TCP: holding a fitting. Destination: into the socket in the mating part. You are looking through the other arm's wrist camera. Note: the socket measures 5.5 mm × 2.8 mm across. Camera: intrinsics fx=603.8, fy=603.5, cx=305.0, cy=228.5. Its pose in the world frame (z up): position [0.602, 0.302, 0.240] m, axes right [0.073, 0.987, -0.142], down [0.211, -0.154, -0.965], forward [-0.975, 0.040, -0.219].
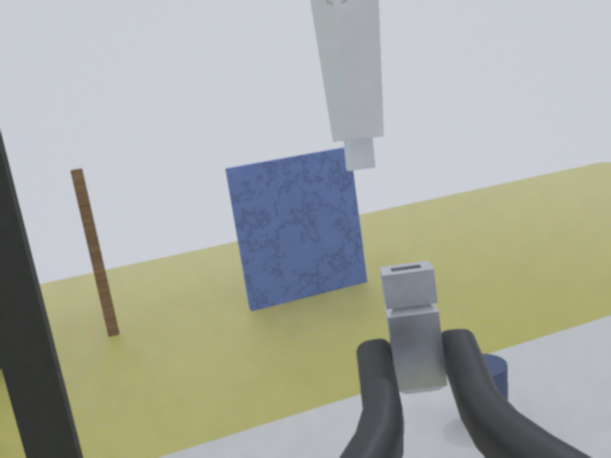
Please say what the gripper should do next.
Tilt the fitting's rear end 4° toward the camera, pivoting on its leading end. Roll it 32° clockwise, as seen from its rear end. Shift the fitting 5.7 mm right and 0.8 mm away from the camera. Then guide it straight in.

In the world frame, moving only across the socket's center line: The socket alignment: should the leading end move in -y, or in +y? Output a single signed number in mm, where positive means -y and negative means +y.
-5.8

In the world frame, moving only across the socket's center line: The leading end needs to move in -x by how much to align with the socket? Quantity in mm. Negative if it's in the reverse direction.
-0.2

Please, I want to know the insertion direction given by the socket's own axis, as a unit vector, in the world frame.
[0.06, 0.00, -1.00]

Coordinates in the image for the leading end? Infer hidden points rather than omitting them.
(361,169)

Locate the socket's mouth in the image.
(405,268)

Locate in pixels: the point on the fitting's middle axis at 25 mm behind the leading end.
(347,27)

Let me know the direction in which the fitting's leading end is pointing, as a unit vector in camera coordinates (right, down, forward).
[0.11, 0.99, 0.10]

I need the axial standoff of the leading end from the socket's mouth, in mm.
19.3 mm

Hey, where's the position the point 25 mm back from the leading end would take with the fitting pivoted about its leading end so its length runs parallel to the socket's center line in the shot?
(341,26)

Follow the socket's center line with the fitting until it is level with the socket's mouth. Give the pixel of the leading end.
(375,272)
